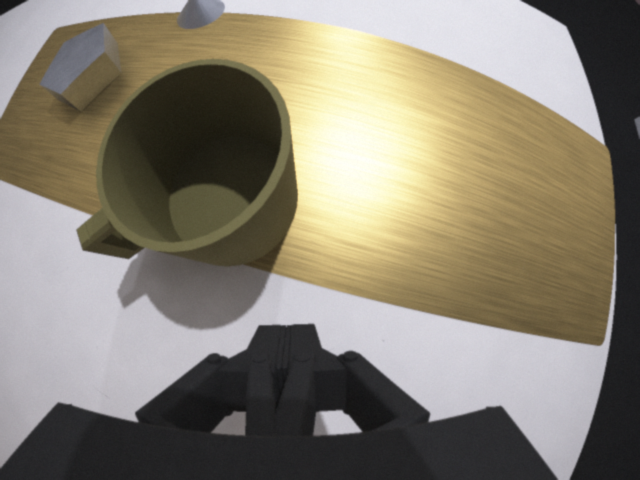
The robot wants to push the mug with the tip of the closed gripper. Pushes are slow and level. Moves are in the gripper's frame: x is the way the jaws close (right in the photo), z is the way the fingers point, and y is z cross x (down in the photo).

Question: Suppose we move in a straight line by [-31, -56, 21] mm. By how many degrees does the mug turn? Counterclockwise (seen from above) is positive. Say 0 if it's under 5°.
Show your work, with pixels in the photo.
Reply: The push goes from [287, 343] to [213, 205].
In the photo, it goes mostly up.
The center of mass is at [205, 185]. Projected to the push's height, it's at [191, 170].
The push's line passes through the center of mass.
Pushing up, through the center of mass, slides it with almost no turn.
Answer: 0

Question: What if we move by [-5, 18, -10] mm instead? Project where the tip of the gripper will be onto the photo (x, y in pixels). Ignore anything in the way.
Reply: [278, 392]

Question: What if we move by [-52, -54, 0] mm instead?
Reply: [150, 219]
